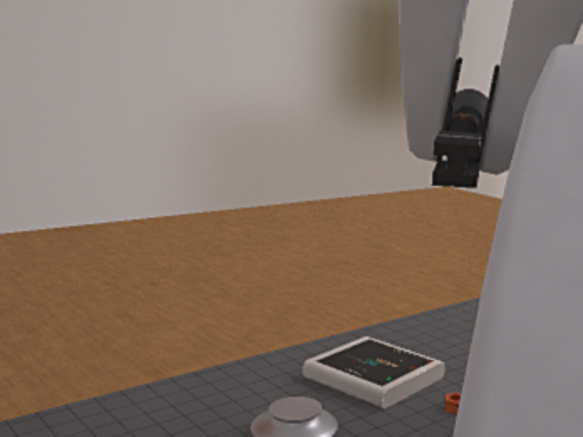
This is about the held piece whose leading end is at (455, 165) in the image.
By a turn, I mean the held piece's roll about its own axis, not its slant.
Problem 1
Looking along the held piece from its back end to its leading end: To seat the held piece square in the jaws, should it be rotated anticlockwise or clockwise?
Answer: Anticlockwise
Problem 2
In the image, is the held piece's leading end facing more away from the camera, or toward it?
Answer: Toward
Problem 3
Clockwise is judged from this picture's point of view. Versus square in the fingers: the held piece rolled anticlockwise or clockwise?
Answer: Anticlockwise
